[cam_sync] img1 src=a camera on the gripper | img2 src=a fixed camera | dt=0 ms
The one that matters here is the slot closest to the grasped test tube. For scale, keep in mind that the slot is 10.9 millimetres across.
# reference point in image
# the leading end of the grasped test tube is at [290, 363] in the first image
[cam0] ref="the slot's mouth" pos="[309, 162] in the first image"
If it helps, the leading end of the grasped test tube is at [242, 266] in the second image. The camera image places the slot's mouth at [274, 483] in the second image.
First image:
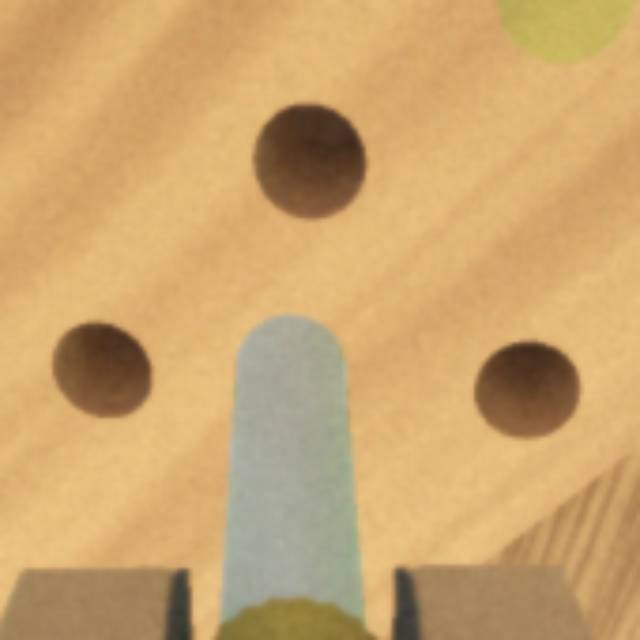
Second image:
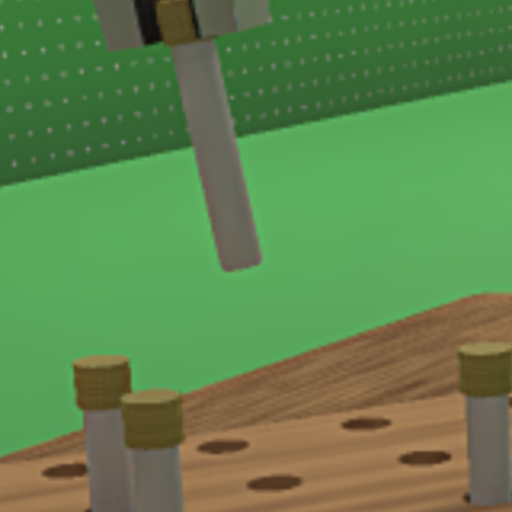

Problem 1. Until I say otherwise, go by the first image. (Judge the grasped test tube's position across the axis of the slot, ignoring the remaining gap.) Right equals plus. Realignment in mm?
-3.9 mm
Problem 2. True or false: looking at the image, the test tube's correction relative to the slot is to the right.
False
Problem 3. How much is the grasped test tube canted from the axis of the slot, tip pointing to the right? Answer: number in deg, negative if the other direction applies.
-7
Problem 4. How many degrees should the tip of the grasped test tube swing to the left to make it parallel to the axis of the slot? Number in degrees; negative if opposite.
-7
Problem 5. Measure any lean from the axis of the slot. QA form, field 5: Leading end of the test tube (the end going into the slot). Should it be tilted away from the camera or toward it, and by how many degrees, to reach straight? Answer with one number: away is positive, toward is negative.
-6°
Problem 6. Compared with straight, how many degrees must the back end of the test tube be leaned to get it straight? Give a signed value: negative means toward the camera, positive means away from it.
+6°
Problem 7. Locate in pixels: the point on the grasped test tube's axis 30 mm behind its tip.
[292, 557]
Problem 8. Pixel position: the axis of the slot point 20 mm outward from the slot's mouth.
[279, 241]
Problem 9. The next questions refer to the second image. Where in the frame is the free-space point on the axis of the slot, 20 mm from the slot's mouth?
[268, 383]
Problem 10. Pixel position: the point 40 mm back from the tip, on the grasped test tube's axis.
[195, 59]
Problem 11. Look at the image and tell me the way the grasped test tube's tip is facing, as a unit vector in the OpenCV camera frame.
[0.17, 0.96, 0.24]
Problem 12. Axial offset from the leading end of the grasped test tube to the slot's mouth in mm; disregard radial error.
42.8 mm
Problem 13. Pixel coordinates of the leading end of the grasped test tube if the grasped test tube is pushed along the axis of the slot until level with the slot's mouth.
[256, 481]
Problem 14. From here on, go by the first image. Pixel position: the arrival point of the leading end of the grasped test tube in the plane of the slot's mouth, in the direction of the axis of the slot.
[351, 168]
